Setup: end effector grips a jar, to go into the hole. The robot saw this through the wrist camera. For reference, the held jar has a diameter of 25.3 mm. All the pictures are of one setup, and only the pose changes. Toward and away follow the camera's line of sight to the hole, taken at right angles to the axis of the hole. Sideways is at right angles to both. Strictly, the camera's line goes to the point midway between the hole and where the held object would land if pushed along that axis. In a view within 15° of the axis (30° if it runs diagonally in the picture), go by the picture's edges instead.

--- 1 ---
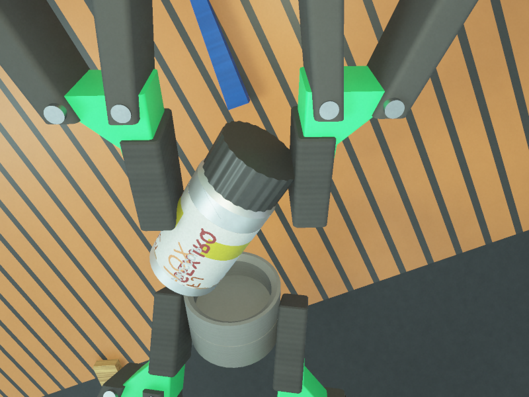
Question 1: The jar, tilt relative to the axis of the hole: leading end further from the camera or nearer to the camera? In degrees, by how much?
further, 8.1 degrees

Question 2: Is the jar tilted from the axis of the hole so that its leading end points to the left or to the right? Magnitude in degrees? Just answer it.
left, 29.4 degrees

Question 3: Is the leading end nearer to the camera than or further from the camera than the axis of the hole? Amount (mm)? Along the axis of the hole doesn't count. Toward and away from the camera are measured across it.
further, 4.1 mm

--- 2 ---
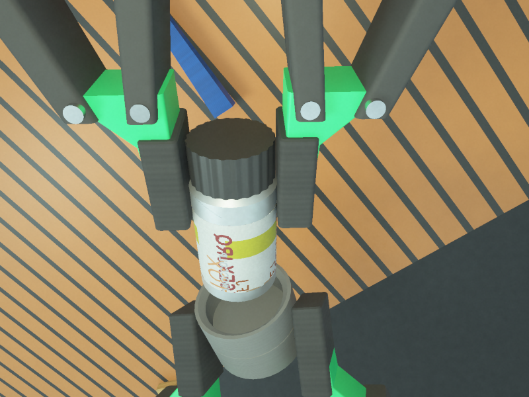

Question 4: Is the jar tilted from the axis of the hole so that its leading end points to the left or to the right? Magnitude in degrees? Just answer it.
left, 13.4 degrees

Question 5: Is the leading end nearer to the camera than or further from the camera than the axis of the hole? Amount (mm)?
further, 4.9 mm

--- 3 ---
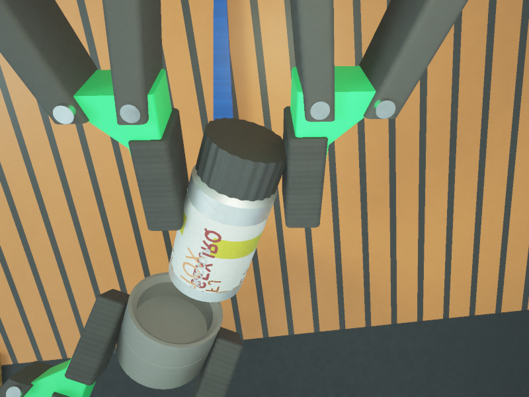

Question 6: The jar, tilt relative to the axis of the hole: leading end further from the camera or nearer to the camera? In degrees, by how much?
further, 2.7 degrees

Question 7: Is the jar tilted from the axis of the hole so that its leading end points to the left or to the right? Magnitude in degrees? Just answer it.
right, 2.8 degrees

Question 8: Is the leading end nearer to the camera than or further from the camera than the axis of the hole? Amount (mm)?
further, 0.8 mm

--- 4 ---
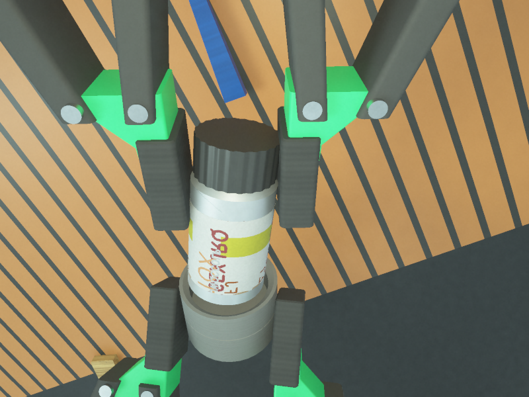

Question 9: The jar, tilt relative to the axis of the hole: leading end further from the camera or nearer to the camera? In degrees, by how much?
nearer, 5.0 degrees

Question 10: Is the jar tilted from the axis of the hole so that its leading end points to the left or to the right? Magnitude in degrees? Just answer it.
left, 7.7 degrees

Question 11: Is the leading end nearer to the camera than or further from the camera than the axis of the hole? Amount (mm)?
nearer, 2.9 mm

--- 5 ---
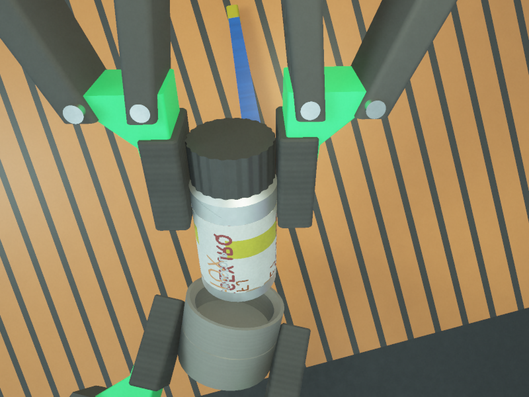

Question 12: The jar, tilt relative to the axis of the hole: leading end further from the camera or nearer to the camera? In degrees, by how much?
further, 18.4 degrees

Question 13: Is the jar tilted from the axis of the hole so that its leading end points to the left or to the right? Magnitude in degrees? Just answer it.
right, 9.8 degrees

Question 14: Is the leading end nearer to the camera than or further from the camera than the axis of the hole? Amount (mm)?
further, 2.5 mm

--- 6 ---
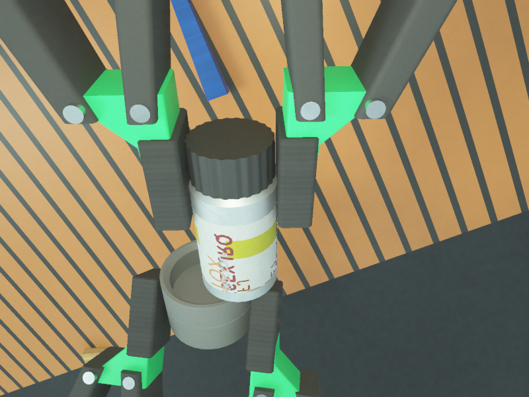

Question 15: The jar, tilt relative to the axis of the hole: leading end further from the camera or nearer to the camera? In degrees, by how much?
nearer, 0.7 degrees

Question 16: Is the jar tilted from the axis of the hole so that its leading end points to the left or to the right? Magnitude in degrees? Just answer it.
right, 0.5 degrees

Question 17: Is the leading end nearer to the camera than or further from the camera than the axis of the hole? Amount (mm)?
nearer, 8.1 mm

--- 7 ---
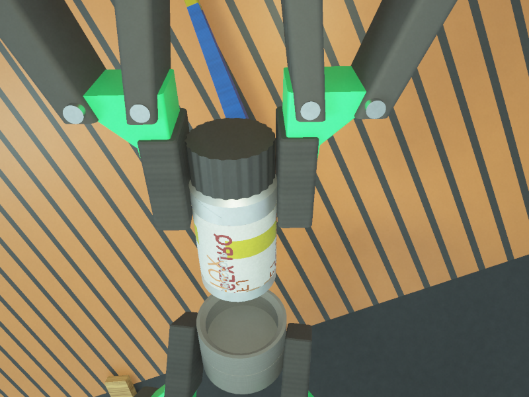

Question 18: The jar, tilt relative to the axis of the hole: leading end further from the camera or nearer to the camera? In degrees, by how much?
0.0 degrees

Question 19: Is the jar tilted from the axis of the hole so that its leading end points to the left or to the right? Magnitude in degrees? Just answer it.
0.0 degrees

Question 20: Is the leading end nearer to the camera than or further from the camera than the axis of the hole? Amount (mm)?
0.0 mm

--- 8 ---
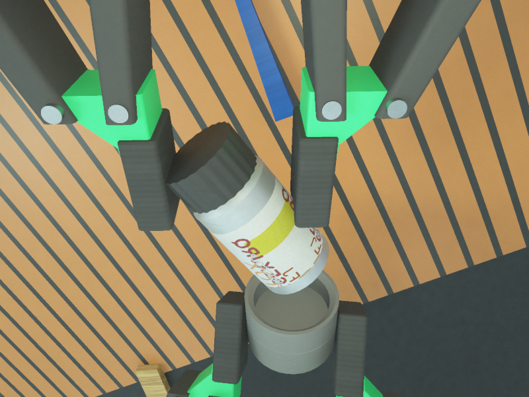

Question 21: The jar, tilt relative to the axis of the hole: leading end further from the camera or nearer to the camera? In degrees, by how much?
further, 3.3 degrees

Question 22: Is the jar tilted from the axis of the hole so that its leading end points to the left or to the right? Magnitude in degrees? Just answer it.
right, 32.6 degrees

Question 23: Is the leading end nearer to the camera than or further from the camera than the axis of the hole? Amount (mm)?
0.0 mm
